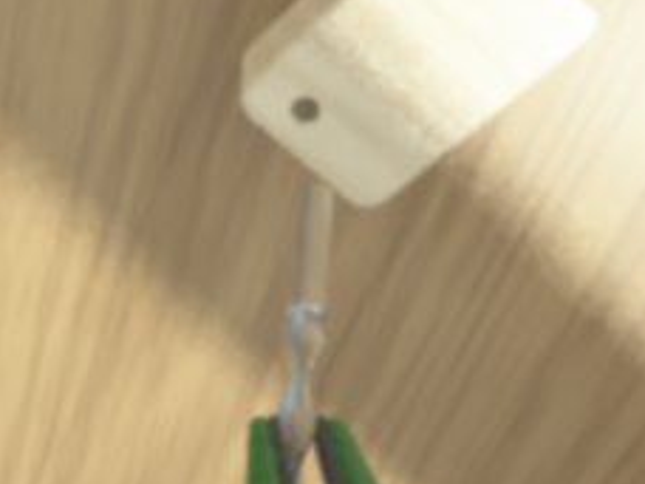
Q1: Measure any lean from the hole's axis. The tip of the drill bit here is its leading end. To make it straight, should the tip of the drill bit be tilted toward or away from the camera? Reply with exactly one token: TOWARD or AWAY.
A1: AWAY

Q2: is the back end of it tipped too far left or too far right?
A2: left

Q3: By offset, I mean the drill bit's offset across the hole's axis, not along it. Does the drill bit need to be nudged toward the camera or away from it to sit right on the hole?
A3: Away from it
